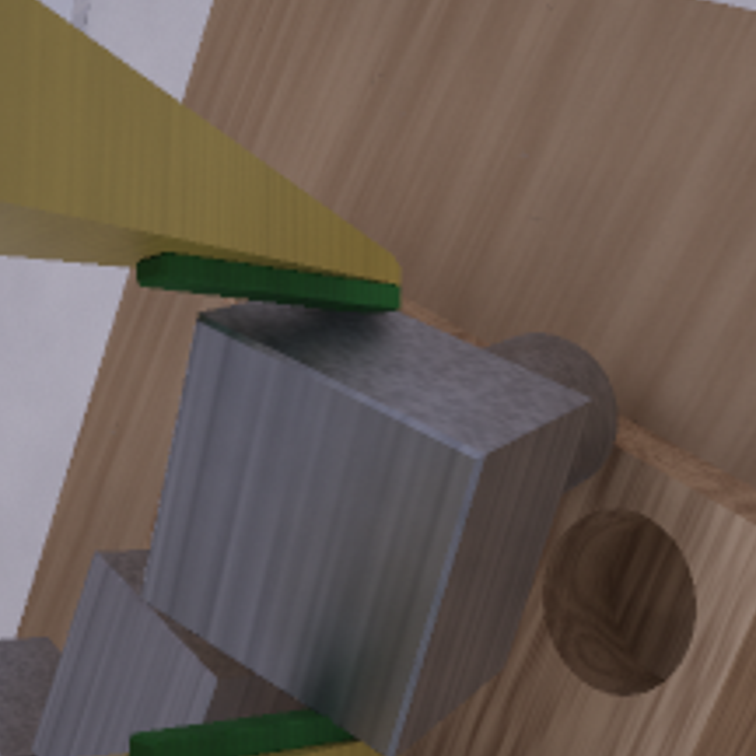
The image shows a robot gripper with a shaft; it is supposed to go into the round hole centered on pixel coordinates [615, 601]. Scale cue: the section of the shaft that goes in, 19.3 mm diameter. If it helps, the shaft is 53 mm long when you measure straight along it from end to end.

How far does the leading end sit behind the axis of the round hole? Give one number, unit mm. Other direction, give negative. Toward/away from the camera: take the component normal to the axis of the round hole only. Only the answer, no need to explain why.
6.8
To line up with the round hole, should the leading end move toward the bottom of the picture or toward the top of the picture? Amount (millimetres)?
Down, 22.6 mm
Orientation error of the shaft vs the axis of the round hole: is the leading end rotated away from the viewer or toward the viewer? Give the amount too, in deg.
Away, 12.3°
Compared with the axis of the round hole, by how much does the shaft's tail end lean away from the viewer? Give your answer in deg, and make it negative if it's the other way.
-12.3
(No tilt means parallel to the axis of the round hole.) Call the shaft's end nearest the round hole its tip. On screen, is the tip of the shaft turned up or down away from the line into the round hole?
up
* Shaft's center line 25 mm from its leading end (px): x=447, y=458
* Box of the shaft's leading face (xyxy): [490, 344, 610, 472]
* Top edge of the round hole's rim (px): x=616, y=508
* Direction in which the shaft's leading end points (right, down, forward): [0.53, -0.17, 0.83]
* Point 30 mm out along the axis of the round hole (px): x=443, y=610
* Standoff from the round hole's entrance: 4.9 mm
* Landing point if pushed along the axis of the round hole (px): x=572, y=411
